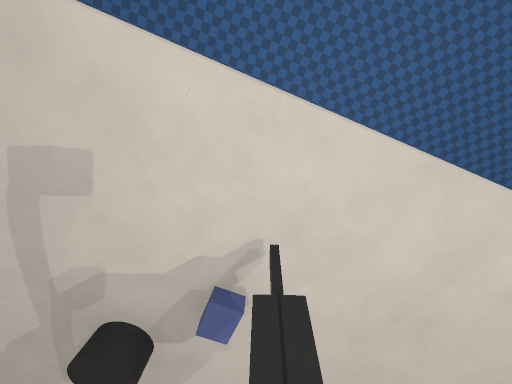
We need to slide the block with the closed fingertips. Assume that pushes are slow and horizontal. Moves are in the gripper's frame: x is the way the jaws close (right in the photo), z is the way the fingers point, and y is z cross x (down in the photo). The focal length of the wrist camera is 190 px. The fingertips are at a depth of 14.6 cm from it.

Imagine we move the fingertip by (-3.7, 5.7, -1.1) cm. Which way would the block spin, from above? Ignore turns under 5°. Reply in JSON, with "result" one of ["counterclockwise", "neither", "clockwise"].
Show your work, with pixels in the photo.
The push goes from (273, 252) to (230, 307).
In the photo, it goes mostly down.
The center of mass is at (220, 315). Projected to the push's height, it's at (219, 319).
The push's line passes through the center of mass.
Pushing down, through the center of mass, slides it with almost no turn.
Answer: {"result": "neither"}

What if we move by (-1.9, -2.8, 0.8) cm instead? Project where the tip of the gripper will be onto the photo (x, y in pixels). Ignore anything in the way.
(248, 215)
